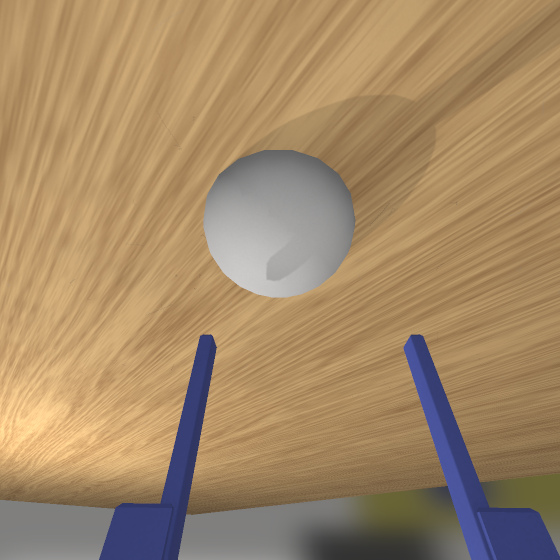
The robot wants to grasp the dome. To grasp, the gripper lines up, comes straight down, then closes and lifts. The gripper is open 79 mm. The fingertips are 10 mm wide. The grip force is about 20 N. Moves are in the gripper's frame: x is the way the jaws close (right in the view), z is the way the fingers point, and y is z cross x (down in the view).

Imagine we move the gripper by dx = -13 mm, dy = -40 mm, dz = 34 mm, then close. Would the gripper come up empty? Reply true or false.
true

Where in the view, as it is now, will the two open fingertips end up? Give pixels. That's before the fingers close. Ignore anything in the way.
[179, 211] and [379, 209]

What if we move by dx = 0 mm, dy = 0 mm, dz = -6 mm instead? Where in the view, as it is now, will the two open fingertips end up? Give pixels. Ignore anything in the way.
[212, 353] and [410, 353]

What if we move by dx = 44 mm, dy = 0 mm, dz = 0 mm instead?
[320, 339] and [513, 339]
